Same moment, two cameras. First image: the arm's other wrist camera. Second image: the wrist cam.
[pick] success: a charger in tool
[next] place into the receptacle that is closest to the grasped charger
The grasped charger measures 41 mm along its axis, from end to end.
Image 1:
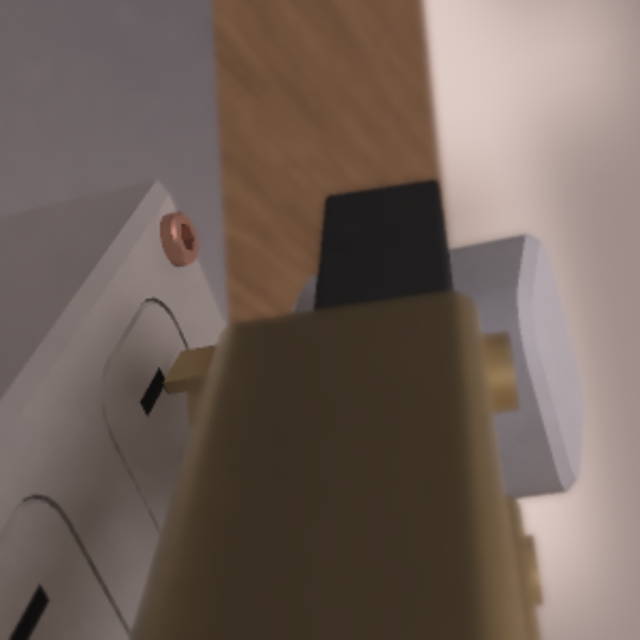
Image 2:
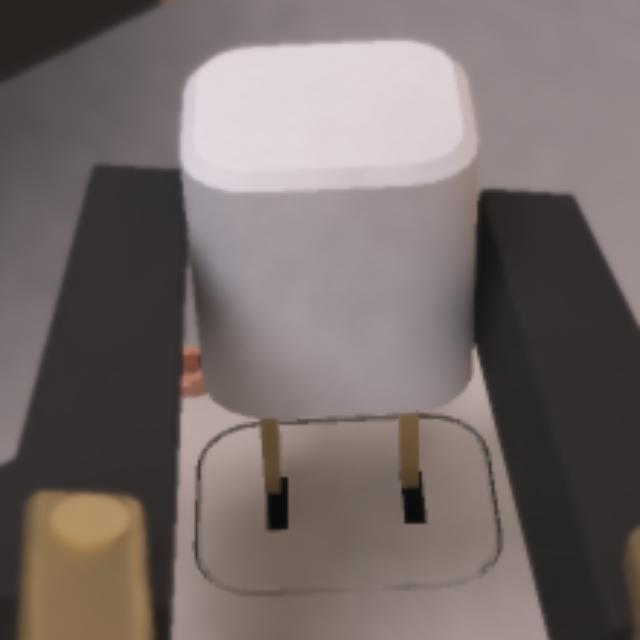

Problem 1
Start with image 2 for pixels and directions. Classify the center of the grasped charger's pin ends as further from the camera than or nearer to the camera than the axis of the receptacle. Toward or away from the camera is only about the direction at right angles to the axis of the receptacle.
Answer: further
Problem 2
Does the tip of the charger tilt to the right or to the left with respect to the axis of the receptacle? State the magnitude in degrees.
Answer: 0 degrees
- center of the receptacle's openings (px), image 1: [176, 439]
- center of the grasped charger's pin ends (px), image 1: [193, 420]
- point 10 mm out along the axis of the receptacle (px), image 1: [260, 425]
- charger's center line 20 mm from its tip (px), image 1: [364, 392]
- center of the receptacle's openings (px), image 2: [345, 500]
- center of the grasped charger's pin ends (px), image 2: [340, 469]
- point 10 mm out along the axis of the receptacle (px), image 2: [341, 421]
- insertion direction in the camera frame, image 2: [0.06, 0.80, 0.60]
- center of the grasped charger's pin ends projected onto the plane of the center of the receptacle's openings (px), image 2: [341, 478]
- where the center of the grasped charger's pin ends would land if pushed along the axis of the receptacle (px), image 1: [182, 422]
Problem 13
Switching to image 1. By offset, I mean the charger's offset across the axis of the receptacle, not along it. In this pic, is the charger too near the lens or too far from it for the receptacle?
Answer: Too far
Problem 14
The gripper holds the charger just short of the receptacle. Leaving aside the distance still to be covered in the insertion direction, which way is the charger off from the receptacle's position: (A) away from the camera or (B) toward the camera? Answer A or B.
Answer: A
